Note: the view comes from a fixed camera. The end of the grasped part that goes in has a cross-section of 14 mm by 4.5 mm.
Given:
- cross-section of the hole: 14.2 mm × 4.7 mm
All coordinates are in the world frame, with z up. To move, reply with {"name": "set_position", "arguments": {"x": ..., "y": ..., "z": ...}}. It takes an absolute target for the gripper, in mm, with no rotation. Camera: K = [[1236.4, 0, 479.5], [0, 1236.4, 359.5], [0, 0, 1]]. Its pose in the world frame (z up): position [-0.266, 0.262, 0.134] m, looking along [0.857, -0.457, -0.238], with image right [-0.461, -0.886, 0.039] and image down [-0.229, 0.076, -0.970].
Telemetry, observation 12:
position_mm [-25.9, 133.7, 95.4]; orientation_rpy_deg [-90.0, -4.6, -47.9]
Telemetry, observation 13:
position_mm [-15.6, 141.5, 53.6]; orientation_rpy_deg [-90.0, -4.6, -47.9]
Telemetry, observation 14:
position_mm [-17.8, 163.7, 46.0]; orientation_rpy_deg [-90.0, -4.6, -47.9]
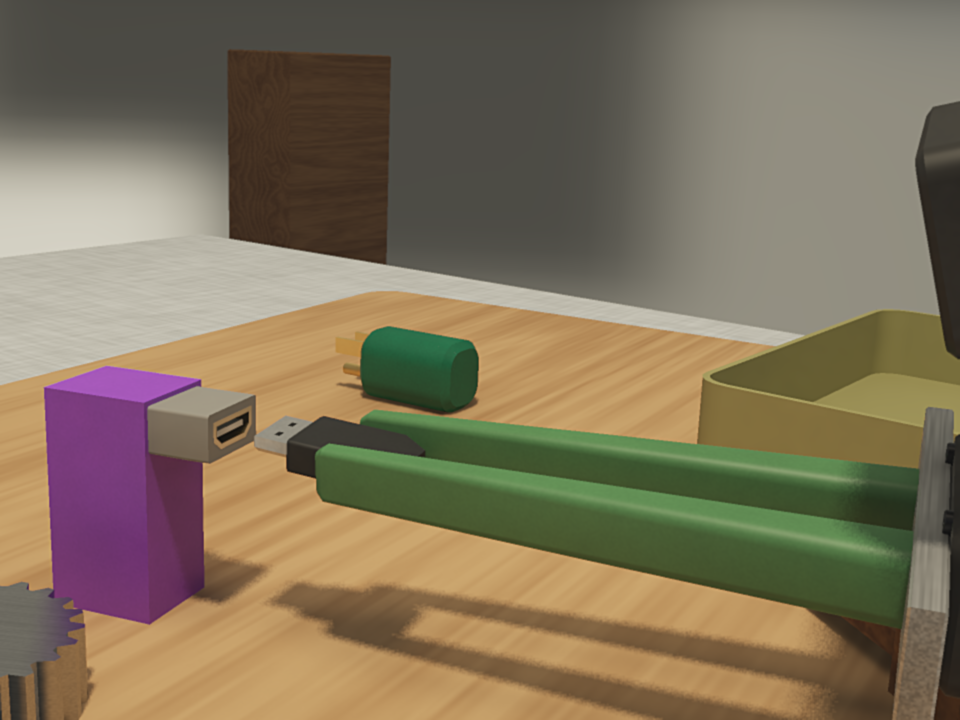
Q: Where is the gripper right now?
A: [-17.8, 163.7, 46.0]
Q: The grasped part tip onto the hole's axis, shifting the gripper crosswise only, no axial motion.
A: {"name": "set_position", "arguments": {"x": -17.8, "y": 163.7, "z": 46.0}}
